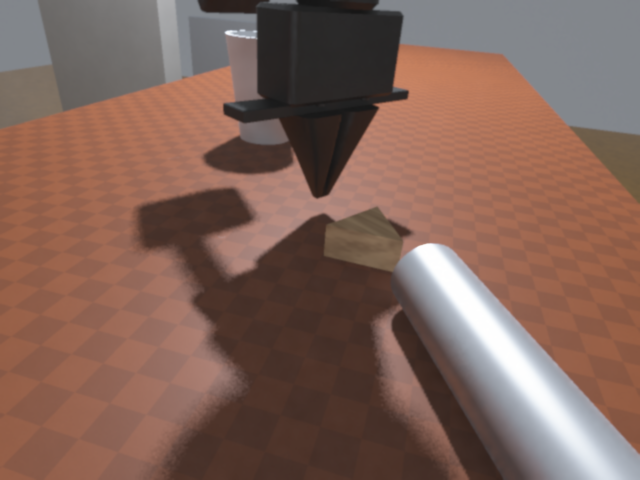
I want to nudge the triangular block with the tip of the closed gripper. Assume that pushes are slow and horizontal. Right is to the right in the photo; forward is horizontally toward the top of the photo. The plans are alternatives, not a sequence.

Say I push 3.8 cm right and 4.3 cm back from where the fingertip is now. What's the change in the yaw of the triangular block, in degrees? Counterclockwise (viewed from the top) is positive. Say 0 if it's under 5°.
-46

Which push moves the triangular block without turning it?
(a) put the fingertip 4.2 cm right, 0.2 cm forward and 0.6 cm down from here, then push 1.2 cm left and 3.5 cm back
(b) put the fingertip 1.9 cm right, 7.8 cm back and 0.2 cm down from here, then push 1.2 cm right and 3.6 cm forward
(a)

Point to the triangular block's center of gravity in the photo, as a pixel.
(366, 238)

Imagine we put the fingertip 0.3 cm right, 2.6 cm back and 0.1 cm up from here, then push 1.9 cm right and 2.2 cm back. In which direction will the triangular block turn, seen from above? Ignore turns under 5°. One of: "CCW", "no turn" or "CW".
no turn

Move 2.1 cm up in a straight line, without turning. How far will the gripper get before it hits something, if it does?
All the way
